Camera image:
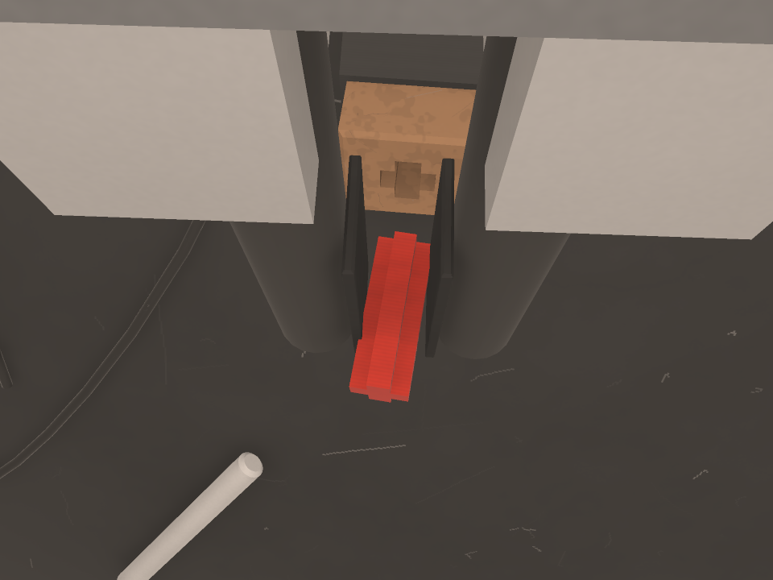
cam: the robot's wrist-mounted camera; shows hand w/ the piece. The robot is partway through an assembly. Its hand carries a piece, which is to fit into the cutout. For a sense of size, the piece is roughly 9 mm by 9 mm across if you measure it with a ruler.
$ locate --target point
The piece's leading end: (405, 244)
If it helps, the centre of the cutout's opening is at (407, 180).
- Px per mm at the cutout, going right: 5.4
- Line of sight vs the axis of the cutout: 50°
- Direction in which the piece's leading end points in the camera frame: [0.17, -0.92, 0.35]
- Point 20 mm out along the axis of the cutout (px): (397, 271)
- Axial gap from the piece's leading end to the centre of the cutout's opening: 18.4 mm
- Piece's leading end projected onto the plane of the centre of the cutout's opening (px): (414, 159)
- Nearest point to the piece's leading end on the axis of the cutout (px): (398, 263)
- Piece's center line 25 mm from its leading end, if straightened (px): (391, 385)

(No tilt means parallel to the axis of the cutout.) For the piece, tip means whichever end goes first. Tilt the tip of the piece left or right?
Left

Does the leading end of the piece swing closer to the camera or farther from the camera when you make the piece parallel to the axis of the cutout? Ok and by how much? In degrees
Farther, 10°

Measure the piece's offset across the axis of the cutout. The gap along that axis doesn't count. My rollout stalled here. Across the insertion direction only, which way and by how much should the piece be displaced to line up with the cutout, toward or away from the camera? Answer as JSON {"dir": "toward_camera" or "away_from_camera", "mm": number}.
{"dir": "away_from_camera", "mm": 5.8}

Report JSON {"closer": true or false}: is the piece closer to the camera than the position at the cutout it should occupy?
{"closer": true}

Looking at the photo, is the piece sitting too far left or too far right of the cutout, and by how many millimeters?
Too far right, 0.9 mm

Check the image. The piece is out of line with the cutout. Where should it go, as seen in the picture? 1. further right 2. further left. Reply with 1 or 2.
2
